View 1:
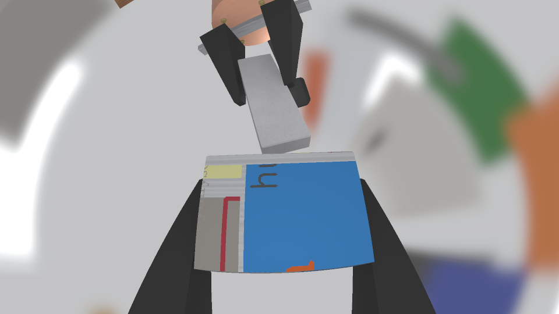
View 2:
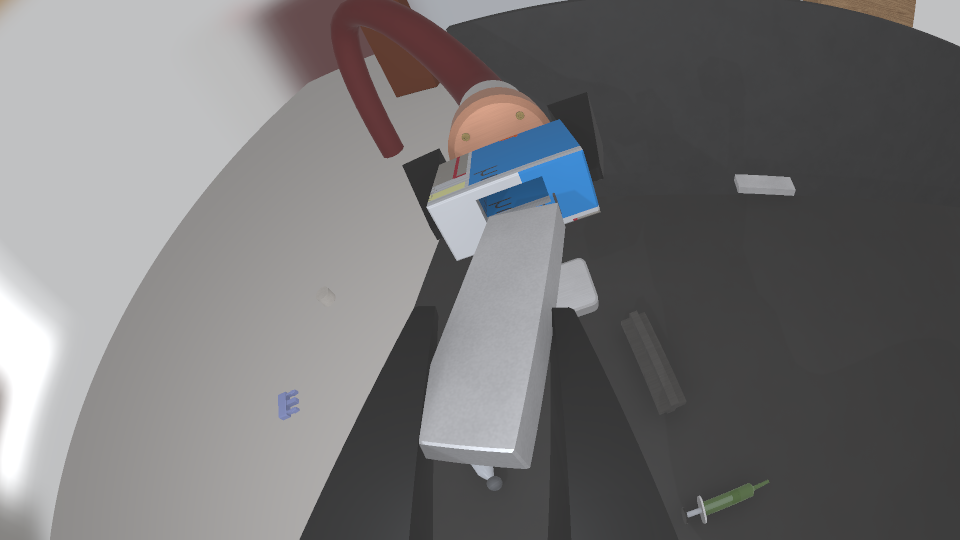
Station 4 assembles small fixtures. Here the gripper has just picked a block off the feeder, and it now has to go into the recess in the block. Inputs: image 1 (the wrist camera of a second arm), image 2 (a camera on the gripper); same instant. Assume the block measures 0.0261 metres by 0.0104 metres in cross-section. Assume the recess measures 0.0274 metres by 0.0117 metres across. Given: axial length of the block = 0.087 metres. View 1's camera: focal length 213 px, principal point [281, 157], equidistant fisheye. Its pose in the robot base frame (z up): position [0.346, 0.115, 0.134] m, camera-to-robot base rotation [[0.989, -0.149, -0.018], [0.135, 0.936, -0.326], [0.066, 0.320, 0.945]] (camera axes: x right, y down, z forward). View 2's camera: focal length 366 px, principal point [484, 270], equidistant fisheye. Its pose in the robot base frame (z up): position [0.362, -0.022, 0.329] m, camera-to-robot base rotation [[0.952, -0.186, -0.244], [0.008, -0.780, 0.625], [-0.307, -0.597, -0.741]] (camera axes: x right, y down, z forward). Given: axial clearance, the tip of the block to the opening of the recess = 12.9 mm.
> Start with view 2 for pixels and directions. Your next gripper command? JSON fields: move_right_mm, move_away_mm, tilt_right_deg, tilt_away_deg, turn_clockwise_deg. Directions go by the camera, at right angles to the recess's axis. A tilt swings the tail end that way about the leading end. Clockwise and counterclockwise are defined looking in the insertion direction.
{"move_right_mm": -3.7, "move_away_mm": -2.5, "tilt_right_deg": 14, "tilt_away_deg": -2, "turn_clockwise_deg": -1}

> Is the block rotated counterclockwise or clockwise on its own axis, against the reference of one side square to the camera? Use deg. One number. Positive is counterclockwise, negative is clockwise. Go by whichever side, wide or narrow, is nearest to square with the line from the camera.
30

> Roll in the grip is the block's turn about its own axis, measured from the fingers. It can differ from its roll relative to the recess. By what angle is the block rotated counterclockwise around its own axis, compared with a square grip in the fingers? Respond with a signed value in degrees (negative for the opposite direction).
22
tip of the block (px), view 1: [287, 147]
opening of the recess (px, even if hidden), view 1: [281, 172]
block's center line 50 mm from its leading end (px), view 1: [264, 88]
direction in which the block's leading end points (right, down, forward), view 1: [0.28, 0.81, -0.52]
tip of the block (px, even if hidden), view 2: [527, 220]
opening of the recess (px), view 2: [513, 200]
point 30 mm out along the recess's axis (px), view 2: [519, 242]
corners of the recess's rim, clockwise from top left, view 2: [475, 200], [542, 176], [551, 201], [487, 224]
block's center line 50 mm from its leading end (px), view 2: [499, 326]
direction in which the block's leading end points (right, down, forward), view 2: [0.23, -0.66, 0.72]
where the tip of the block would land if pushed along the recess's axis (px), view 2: [524, 204]
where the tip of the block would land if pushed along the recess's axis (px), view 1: [288, 169]
